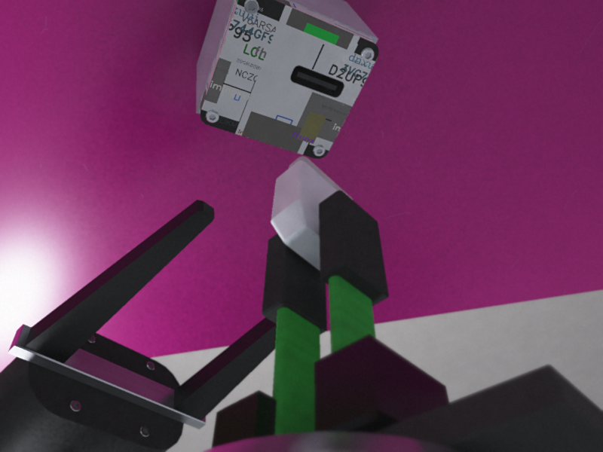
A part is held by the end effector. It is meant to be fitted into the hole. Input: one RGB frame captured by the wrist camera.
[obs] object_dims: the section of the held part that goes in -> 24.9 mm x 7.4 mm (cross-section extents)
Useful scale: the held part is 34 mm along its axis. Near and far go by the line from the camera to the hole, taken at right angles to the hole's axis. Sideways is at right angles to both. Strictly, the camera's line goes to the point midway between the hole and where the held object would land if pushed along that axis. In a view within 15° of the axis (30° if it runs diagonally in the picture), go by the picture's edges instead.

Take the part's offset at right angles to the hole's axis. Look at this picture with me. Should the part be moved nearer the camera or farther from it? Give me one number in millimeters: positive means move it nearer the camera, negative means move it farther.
-6 mm
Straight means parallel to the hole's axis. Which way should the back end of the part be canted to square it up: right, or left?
It should be canted right.
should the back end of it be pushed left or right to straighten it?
right
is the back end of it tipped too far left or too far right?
left
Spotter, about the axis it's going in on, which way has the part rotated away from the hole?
Clockwise
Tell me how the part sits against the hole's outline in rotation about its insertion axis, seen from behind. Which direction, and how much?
Clockwise, 21.6 degrees
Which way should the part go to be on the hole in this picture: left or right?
right
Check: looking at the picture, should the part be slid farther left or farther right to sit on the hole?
Farther right
